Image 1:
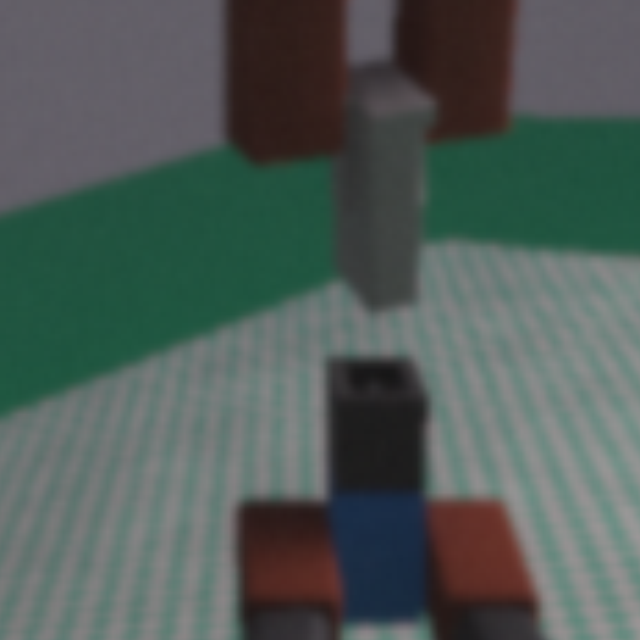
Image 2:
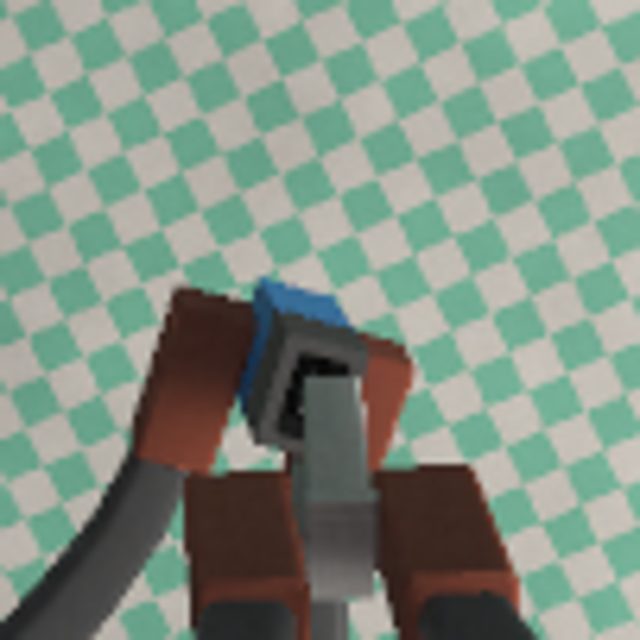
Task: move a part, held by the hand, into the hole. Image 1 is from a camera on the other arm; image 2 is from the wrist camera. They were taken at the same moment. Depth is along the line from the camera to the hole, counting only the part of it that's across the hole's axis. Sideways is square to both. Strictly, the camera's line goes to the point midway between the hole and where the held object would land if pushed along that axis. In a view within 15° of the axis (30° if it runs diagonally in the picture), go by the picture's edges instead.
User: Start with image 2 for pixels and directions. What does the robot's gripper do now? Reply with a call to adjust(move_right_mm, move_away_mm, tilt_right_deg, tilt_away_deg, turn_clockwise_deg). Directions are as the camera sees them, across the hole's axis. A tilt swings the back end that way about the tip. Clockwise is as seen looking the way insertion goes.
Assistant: adjust(-1.0, 1.0, 13, -11, 18)

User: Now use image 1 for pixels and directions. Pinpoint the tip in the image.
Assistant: (376, 286)

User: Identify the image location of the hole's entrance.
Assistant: (375, 375)

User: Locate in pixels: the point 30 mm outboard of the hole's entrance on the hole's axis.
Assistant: (382, 72)

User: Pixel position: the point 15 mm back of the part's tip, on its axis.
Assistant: (379, 152)

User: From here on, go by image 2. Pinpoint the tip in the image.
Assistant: (331, 412)

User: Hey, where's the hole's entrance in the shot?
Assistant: (312, 399)

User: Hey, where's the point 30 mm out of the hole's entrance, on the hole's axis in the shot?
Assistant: (367, 503)

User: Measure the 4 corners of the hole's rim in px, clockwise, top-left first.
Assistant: (299, 350), (352, 364), (326, 447), (273, 433)

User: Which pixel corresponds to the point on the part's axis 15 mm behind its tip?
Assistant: (337, 505)

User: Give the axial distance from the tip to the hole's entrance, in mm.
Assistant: 8.7

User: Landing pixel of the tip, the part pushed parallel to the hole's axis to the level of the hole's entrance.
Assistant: (316, 386)

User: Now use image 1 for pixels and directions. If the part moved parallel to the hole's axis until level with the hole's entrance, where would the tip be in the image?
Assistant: (374, 371)
